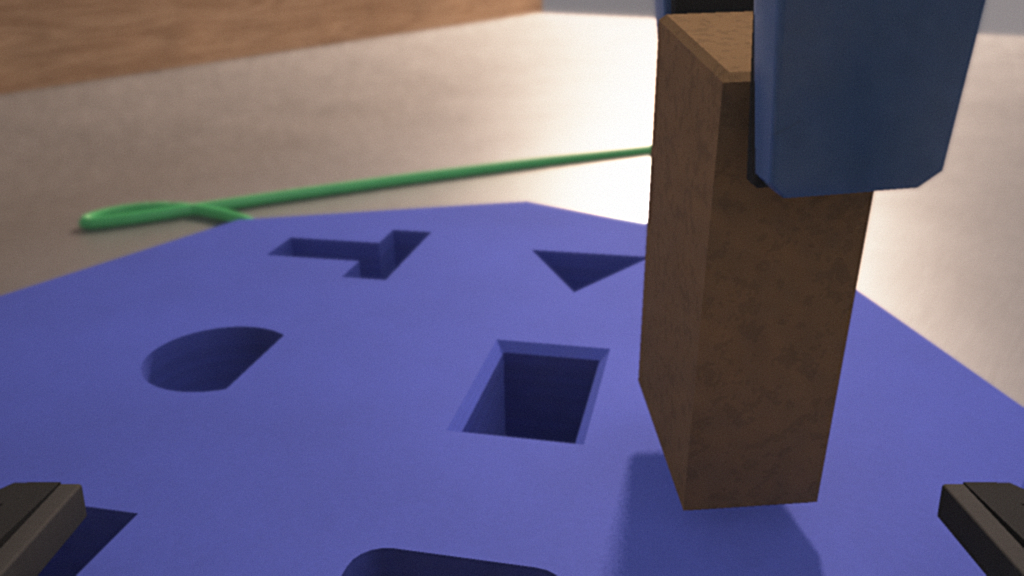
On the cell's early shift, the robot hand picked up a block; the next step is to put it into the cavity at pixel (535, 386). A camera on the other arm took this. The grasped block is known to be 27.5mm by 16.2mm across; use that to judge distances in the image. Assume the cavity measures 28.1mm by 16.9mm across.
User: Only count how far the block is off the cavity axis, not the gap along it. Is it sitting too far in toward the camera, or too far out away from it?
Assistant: Too far in toward the camera
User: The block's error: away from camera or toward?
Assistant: Toward the camera.
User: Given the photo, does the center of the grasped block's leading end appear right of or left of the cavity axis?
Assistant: right
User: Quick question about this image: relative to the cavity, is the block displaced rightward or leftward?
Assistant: It's displaced rightward.
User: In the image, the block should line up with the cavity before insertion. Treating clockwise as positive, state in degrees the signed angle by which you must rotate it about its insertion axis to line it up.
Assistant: +17°
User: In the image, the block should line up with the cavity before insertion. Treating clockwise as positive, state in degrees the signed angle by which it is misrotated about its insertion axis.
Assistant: -17°
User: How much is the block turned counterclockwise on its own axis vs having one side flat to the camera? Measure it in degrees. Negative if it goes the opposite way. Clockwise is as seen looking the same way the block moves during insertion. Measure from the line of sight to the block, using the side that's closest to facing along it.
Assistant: 19
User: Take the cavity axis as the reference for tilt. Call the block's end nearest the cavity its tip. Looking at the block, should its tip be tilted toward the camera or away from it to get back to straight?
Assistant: toward
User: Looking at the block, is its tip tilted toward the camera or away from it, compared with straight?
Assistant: away
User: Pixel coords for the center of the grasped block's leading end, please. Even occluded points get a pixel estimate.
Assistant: [718, 439]
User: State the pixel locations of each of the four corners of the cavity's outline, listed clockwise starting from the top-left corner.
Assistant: [503, 344], [599, 352], [574, 437], [459, 425]
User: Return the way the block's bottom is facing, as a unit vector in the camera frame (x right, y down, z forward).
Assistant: [0.02, 0.88, 0.47]
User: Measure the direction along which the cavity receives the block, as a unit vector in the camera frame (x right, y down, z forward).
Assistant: [0.02, 0.93, 0.37]
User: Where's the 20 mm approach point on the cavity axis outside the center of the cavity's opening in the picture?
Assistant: [534, 268]
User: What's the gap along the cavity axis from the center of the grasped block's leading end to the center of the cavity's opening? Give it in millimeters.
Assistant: 3.9 mm
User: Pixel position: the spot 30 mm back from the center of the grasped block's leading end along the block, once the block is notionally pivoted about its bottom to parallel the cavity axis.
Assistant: [736, 224]
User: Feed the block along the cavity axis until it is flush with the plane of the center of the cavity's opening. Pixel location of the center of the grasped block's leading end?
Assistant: [716, 464]
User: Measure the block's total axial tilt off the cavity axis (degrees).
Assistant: 6°
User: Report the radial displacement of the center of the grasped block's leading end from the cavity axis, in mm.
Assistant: 33.0 mm
